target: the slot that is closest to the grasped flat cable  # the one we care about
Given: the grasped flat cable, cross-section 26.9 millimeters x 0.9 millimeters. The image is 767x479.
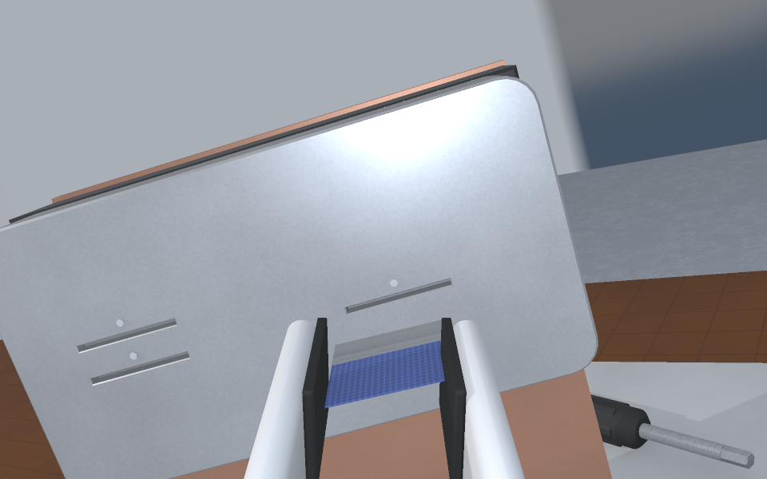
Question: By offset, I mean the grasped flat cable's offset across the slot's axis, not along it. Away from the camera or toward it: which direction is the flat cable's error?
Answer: Away from the camera.
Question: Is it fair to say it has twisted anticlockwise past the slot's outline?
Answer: No
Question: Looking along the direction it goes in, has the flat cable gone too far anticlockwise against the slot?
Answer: No
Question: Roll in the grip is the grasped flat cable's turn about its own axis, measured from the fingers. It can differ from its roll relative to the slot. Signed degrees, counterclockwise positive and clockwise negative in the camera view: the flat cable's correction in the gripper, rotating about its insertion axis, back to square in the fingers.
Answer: -15°
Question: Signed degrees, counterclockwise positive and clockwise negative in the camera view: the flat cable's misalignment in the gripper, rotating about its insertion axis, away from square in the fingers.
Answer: 15°
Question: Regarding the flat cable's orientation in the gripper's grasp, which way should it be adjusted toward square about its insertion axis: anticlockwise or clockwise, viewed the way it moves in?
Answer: Clockwise
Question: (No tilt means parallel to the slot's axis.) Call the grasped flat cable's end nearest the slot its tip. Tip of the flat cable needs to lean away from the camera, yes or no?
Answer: Yes
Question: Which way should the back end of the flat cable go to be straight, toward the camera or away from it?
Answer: Toward the camera, by 4°.
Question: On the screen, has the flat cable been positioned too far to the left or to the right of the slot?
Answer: It has been positioned too far to the left.
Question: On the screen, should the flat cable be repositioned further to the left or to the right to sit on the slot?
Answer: It should be repositioned further to the right.
